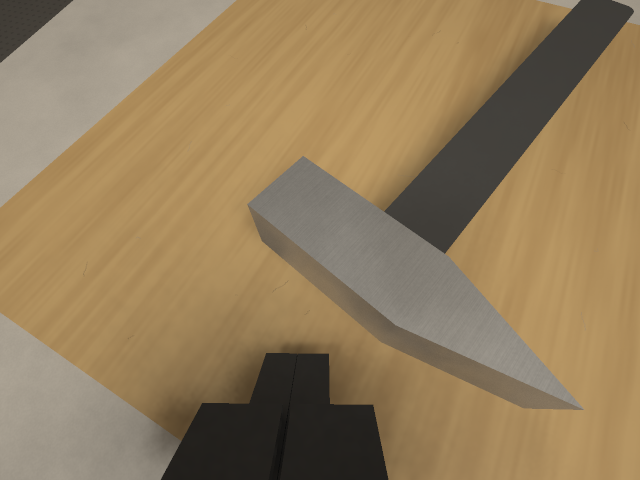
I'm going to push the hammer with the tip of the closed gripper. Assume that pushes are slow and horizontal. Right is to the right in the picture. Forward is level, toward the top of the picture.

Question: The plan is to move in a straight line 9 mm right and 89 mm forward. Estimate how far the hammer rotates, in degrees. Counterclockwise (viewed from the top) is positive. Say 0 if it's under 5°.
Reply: -33
